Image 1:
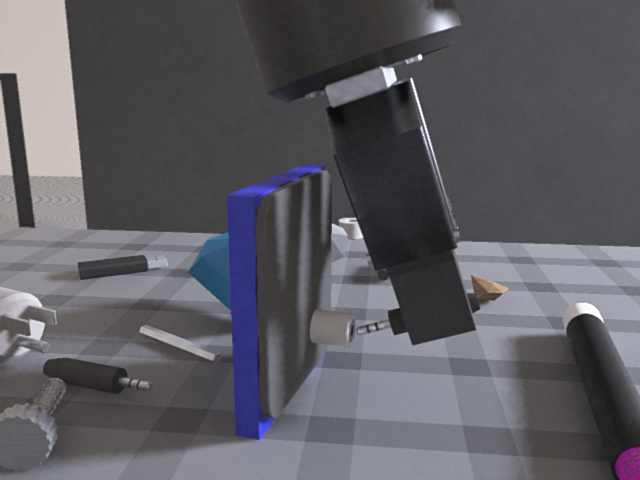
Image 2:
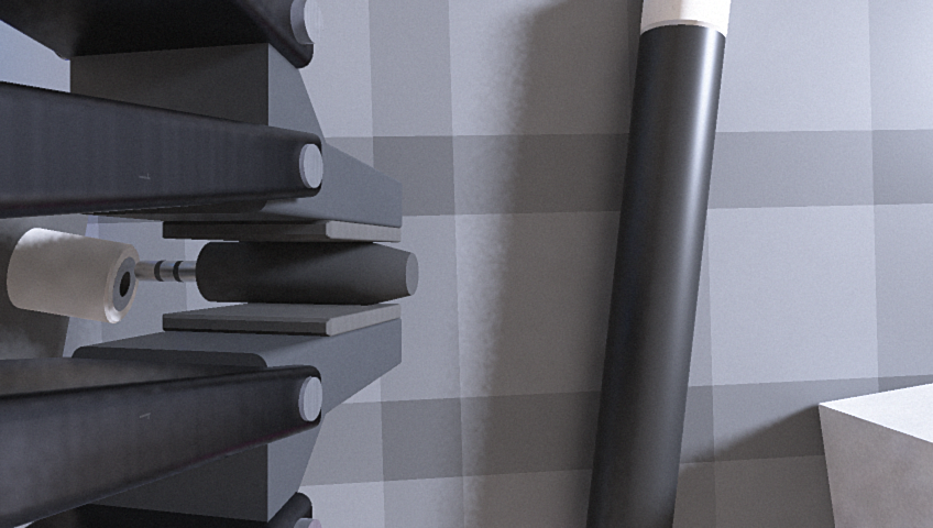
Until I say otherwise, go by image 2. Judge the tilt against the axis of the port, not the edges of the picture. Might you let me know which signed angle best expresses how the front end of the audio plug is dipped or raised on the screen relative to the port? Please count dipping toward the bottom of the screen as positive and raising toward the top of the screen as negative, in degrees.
+8°
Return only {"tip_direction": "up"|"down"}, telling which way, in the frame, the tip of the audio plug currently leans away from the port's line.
{"tip_direction": "down"}
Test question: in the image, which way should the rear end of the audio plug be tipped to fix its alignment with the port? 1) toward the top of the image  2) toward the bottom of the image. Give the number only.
2
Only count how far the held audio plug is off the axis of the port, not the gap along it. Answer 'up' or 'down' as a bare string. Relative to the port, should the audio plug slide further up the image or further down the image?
down
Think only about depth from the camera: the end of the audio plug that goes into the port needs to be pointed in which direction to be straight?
Toward the camera
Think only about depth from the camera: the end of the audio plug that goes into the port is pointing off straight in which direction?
Away from the camera
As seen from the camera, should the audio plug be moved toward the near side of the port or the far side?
near
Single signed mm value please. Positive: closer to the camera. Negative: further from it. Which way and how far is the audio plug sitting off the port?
-1.0
